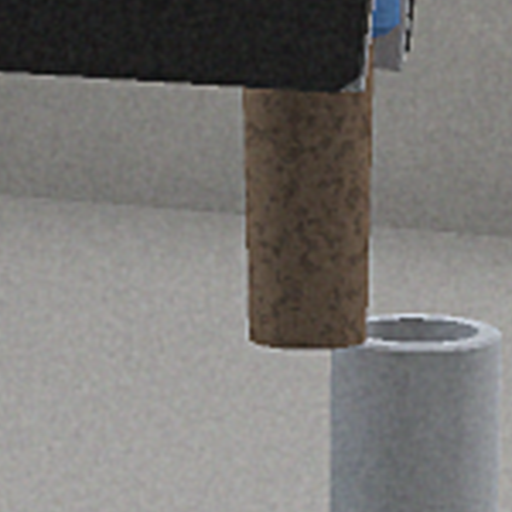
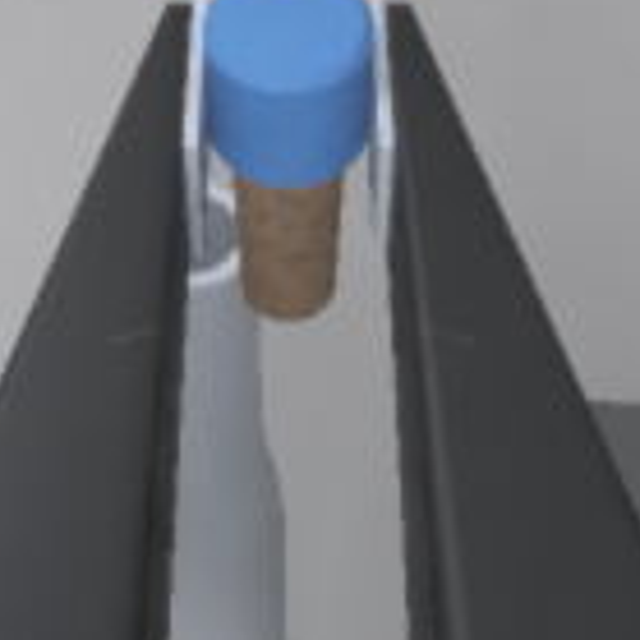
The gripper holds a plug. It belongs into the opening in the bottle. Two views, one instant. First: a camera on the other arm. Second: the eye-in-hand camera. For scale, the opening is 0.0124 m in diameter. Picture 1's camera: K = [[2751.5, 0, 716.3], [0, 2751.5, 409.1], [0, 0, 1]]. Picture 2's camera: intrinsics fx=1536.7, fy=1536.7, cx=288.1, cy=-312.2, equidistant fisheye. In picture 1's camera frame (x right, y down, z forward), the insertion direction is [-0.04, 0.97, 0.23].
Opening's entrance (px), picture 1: [416, 330]
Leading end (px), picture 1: [308, 338]
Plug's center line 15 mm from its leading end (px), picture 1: [308, 181]
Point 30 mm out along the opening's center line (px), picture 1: [420, 27]
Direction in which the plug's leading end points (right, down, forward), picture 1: [-0.03, 0.97, 0.23]
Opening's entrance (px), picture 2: [187, 233]
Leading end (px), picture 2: [288, 283]
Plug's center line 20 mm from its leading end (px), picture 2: [288, 182]
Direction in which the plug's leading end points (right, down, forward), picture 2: [0.00, 0.83, 0.56]
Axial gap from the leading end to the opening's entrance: 1.2 mm
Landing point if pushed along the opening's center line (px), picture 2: [288, 288]
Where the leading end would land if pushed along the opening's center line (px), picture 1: [308, 350]

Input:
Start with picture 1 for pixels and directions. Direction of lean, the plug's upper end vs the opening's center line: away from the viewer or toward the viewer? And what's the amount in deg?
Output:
0°

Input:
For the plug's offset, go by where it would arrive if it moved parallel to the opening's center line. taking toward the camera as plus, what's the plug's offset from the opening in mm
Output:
+10.3 mm

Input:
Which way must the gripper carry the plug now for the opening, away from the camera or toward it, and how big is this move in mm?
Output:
Away from the camera, 10.3 mm.

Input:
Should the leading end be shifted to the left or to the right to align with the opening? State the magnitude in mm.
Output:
Right, 10.5 mm

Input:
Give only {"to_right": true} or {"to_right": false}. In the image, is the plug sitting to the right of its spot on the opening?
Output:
{"to_right": false}
